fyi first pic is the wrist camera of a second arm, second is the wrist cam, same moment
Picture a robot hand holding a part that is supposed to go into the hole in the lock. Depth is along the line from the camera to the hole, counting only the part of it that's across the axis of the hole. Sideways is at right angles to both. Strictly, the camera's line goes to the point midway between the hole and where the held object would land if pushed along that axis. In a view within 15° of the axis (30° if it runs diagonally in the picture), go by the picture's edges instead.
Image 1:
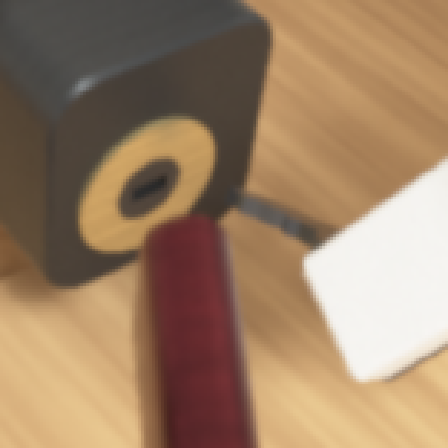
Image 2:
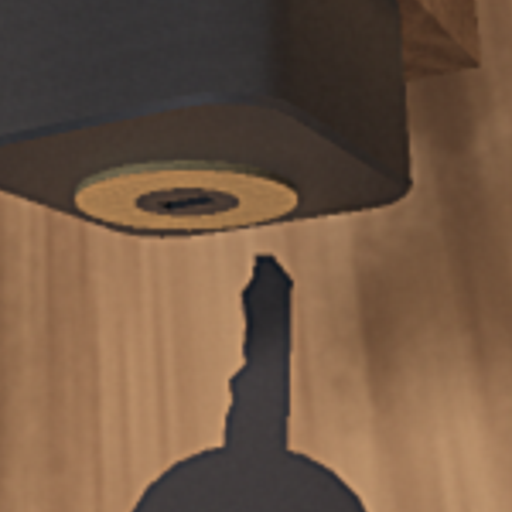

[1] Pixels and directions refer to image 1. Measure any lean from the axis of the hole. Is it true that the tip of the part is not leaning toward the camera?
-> Yes
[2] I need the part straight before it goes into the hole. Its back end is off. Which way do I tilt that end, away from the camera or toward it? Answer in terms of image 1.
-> Away from the camera.
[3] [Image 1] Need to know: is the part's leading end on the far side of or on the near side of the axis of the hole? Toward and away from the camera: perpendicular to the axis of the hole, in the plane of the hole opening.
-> Far side
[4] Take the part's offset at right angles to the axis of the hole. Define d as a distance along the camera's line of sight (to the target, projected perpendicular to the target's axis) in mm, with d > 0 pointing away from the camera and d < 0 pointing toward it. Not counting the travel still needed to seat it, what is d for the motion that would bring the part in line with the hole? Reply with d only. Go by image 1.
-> -6
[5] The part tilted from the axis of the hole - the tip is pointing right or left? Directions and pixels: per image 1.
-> Left
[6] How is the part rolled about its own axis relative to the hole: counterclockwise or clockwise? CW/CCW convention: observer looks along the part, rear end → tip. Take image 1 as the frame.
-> Clockwise
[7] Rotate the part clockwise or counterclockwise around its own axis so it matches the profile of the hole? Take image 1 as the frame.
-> Counterclockwise
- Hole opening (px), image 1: [148, 188]
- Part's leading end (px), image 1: [230, 195]
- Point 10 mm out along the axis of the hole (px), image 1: [185, 227]
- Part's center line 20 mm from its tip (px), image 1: [324, 237]
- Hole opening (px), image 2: [187, 202]
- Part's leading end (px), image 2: [263, 261]
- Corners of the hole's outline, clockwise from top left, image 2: [155, 203], [205, 195], [218, 201], [169, 209]
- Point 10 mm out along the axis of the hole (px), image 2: [186, 287]
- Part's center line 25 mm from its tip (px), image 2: [253, 484]
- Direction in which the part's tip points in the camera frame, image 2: [0.05, -0.76, 0.64]
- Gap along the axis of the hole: 8 mm
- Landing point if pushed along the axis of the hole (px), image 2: [262, 189]
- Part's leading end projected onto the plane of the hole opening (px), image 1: [200, 164]
